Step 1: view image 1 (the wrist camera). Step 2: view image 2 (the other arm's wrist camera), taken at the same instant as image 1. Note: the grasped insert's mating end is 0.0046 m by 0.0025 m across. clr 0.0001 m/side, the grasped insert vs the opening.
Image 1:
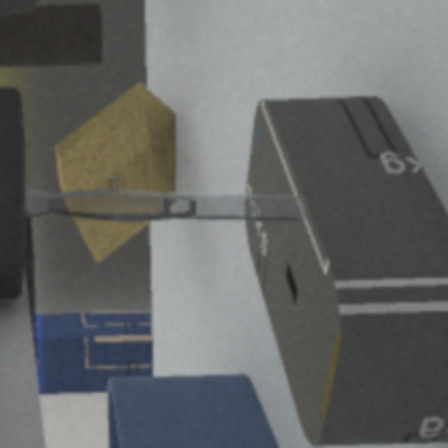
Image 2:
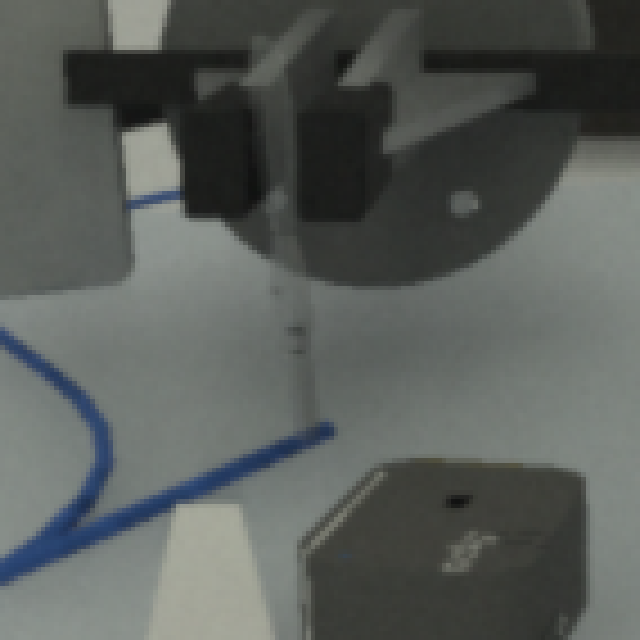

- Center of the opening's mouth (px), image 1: [291, 283]
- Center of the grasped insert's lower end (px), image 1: [299, 208]
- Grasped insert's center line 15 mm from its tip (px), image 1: [168, 205]
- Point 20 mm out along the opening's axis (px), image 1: [145, 287]
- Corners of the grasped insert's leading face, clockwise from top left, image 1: [292, 195], [305, 198], [306, 221], [293, 217]
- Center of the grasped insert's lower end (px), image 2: [307, 437]
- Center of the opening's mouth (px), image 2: [457, 501]
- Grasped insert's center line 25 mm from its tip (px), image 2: [287, 259]
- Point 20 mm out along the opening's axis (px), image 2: [453, 351]
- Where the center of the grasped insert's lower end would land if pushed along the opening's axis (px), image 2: [308, 468]
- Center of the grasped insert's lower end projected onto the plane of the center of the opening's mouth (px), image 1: [337, 206]

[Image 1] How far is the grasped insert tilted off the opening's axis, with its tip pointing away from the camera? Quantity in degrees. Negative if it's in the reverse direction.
3

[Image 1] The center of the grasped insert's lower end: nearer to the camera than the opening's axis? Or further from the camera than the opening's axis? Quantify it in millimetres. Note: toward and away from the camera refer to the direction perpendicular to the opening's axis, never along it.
24.2 mm nearer

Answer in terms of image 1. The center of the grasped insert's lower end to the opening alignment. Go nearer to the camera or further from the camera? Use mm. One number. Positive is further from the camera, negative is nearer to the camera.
24.2

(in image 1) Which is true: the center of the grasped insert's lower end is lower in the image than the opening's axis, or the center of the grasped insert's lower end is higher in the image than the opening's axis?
Higher

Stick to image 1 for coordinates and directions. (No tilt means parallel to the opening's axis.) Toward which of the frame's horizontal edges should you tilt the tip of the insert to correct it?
Toward the top edge

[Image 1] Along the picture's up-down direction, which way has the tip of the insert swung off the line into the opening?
Downward

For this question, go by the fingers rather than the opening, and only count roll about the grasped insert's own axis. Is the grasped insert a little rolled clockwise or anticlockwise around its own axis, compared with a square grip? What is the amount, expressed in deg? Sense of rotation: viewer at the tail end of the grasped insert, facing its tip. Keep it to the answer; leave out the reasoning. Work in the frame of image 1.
29° anticlockwise

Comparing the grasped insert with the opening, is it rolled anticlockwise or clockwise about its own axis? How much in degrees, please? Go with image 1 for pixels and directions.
39° anticlockwise

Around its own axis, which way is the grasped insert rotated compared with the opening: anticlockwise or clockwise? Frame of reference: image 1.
Anticlockwise
